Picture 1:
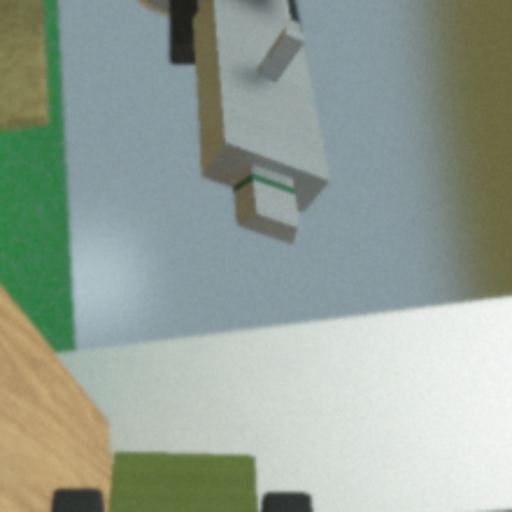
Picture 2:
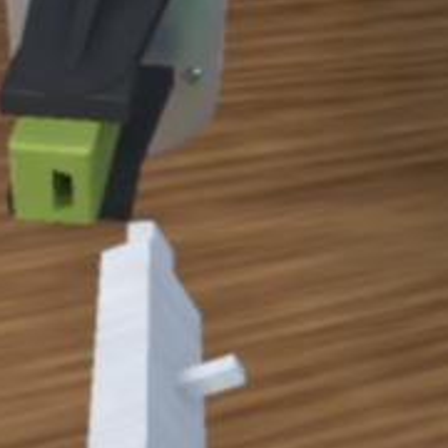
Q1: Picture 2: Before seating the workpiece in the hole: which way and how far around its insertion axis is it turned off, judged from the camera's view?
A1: counterclockwise 26°
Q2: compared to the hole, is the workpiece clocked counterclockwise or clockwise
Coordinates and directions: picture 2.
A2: counterclockwise
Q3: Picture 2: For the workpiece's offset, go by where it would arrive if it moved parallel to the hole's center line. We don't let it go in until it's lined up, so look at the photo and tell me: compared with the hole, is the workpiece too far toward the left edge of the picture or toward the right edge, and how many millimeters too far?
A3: Toward the right edge, 17.4 mm
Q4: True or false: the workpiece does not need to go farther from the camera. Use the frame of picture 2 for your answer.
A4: False
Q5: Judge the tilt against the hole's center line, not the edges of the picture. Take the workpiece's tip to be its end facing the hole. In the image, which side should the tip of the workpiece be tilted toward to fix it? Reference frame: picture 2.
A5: Right
